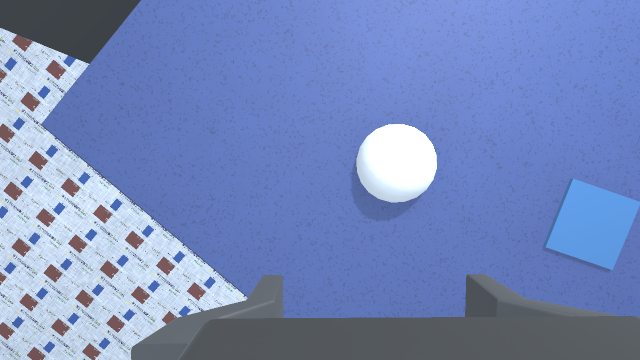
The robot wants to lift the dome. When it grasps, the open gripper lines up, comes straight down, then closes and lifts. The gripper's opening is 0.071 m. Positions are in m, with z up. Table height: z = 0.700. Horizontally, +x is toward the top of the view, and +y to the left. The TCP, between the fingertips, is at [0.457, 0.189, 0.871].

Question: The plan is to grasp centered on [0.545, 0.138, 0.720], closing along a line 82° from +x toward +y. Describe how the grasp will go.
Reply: A finger catches its edge, and pushes it aside.
